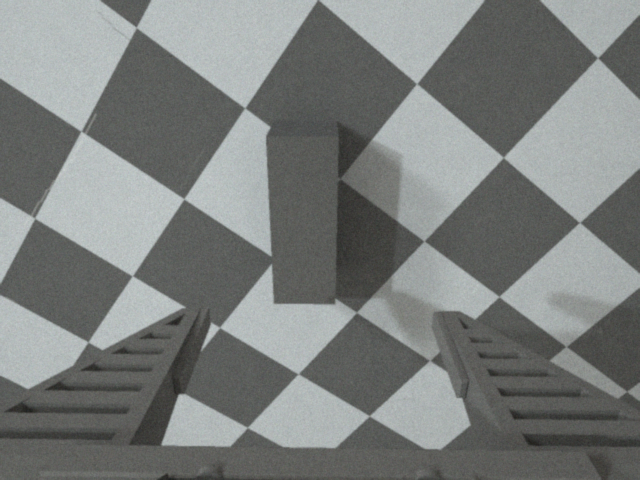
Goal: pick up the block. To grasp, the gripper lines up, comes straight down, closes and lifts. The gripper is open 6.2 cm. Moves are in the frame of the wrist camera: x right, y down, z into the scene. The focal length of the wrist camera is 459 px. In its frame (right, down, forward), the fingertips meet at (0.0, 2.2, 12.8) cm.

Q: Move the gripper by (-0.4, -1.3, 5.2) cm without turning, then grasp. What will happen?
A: It's held firmly, and lifts cleanly.

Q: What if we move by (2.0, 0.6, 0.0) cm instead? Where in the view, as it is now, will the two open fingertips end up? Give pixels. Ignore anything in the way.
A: (282, 338) and (503, 341)

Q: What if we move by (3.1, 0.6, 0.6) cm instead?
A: (320, 332) and (531, 335)

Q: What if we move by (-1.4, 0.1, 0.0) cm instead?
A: (162, 319) and (383, 322)

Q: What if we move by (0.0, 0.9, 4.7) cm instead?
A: (239, 319) and (402, 321)

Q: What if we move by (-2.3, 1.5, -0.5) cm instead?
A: (122, 376) and (352, 379)

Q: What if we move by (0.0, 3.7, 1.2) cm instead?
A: (220, 431) and (422, 434)

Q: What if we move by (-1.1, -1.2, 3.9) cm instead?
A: (206, 265) and (376, 267)
